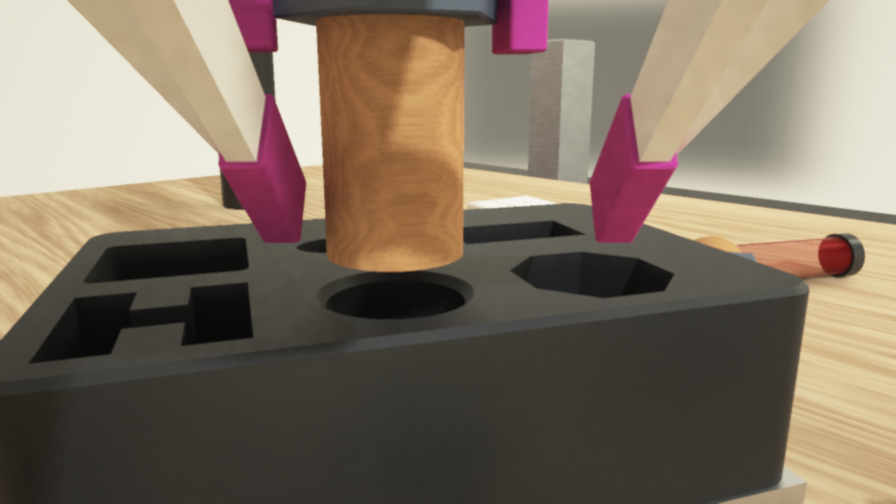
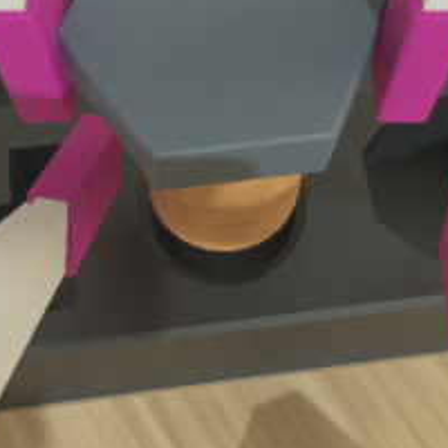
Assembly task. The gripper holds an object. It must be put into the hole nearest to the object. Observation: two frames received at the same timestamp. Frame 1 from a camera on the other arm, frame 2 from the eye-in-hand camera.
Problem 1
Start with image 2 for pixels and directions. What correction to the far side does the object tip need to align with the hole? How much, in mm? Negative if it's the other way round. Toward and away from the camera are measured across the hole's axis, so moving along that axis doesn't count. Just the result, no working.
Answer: -2
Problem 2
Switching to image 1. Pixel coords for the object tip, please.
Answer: [395, 252]
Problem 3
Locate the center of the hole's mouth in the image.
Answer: [396, 291]
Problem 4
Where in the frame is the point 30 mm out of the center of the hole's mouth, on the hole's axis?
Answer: [393, 149]
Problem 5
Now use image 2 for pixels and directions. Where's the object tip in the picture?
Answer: [223, 178]
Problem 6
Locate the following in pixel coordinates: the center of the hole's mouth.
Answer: [222, 203]
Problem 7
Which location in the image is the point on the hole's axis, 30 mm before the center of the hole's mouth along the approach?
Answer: [222, 140]
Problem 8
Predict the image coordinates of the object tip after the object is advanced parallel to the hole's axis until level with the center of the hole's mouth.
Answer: [223, 193]
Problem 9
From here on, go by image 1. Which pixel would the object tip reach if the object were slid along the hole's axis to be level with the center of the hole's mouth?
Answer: [396, 288]
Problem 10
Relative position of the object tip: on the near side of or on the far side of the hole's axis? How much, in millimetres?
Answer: far side, 2 mm
